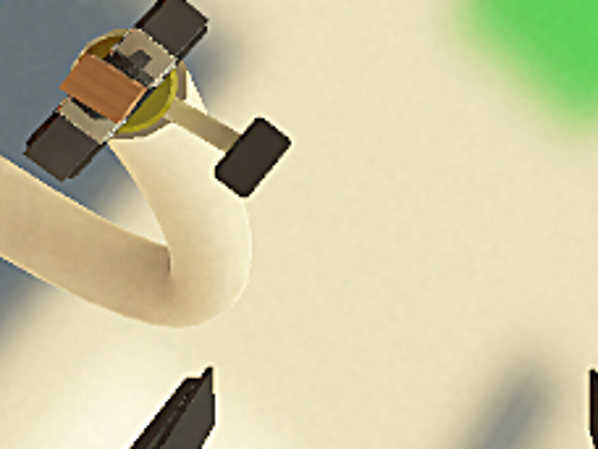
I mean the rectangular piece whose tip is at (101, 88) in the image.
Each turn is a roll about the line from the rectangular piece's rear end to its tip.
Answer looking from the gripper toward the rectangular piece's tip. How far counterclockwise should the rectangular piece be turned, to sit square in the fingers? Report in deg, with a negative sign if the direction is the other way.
6
